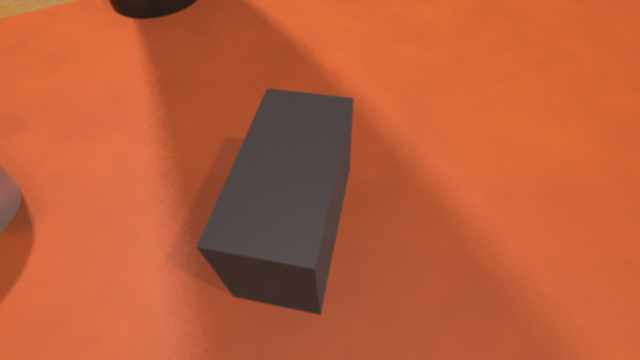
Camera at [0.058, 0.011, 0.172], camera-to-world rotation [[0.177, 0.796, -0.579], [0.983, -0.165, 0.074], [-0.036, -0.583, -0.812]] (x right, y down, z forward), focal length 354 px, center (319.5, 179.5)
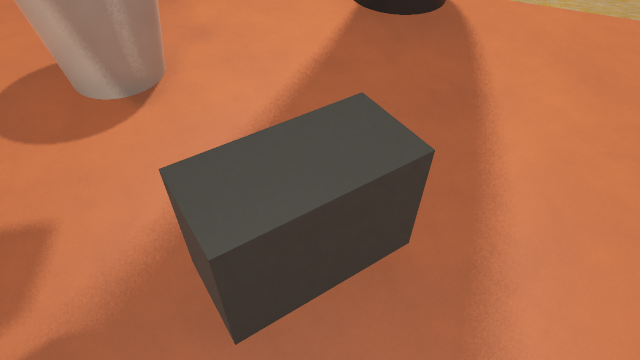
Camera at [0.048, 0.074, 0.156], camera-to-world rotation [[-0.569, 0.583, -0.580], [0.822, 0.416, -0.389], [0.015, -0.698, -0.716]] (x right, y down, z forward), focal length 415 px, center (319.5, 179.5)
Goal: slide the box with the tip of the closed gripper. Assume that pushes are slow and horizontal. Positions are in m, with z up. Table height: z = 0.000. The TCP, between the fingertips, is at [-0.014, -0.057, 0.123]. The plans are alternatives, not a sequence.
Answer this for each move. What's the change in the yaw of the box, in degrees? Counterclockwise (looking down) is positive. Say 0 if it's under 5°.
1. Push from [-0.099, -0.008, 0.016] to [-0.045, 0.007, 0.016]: -20
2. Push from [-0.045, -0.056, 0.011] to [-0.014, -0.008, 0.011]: 25
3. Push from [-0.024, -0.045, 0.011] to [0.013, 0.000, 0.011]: 42
